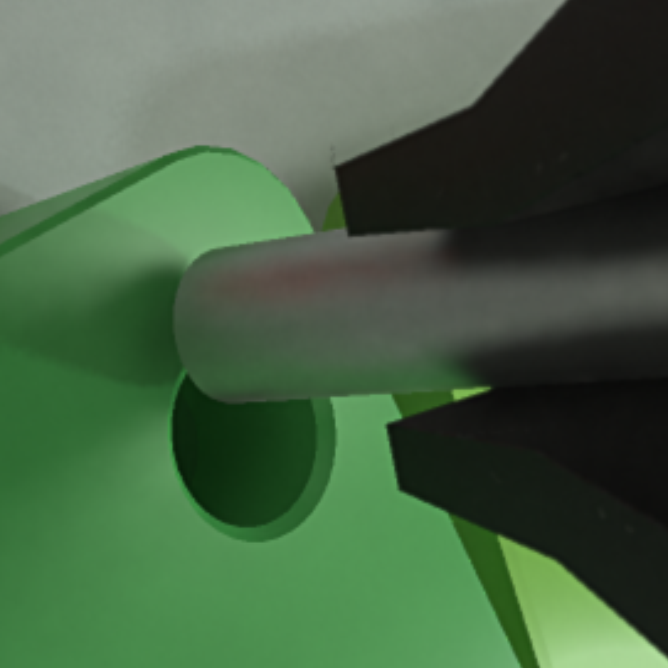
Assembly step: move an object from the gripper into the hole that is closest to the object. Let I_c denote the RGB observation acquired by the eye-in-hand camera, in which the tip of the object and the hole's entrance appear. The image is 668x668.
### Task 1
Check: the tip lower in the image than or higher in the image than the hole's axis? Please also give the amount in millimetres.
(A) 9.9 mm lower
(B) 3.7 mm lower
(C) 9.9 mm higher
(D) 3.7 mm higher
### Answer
C
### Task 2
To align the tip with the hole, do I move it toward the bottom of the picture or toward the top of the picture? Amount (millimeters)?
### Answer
9.9 mm down
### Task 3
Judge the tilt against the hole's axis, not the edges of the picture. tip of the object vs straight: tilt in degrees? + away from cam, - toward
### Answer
-8°
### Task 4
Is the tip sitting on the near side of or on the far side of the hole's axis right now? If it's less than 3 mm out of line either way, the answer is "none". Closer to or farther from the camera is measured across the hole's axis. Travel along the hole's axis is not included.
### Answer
Near side
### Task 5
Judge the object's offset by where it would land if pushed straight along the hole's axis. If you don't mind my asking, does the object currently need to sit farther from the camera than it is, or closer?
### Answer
farther
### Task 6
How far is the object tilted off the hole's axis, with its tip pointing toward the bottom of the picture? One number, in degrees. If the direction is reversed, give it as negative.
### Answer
-4
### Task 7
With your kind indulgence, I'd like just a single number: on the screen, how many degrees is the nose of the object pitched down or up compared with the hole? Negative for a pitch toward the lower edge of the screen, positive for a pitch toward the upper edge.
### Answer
+4°
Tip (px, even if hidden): [217, 326]
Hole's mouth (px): [257, 431]
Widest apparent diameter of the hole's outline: 189 px
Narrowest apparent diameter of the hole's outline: 144 px
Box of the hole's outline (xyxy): [180, 338, 326, 527]
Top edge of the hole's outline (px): [243, 338]
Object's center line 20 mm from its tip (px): [404, 306]
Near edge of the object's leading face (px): [174, 331]
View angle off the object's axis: 47°
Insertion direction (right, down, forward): [-0.74, 0.15, 0.66]
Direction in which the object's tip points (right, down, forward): [-0.83, 0.09, 0.55]
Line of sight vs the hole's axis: 40°
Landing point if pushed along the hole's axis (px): [200, 329]
